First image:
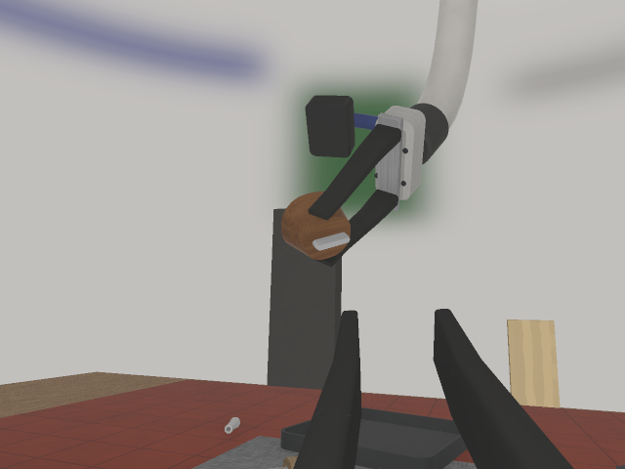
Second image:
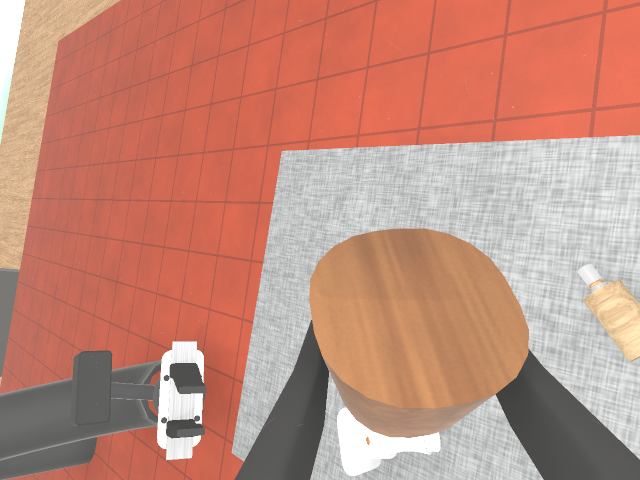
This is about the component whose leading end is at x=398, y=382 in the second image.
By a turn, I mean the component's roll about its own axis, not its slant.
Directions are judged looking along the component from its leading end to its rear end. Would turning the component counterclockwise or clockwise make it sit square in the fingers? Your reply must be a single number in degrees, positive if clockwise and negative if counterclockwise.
-10
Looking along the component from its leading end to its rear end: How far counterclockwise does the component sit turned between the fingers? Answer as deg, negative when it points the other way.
-10
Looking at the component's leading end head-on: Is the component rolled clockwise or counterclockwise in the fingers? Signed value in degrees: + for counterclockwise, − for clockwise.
-10
